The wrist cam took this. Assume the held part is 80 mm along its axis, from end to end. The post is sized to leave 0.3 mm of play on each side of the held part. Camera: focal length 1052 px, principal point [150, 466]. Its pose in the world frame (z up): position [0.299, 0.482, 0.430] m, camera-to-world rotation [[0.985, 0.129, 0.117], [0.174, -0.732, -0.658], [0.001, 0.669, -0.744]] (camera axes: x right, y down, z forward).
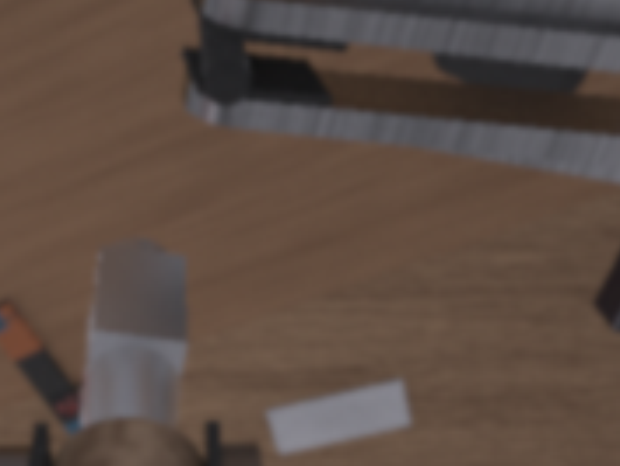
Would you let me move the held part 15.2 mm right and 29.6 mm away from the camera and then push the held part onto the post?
Not yet. That move goes the wrong way. Move the held part 15.2 mm right and 29.6 mm toward the camera. Then guide it straight on.

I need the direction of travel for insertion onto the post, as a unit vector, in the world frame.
[0.01, 0.00, -1.00]

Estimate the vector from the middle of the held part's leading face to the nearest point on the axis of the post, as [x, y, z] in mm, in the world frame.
[8.4, 32.3, 0.0]

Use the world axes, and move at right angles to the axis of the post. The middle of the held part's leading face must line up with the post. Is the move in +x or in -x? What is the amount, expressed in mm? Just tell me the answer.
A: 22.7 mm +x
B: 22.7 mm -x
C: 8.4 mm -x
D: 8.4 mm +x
D
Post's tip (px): [227, 86]
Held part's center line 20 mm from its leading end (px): [133, 340]
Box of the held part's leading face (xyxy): [97, 236, 173, 303]
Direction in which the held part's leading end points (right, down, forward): [0.01, -0.67, 0.75]
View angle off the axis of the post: 22.3 degrees
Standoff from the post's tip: 1.7 mm
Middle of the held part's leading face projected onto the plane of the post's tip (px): [135, 265]
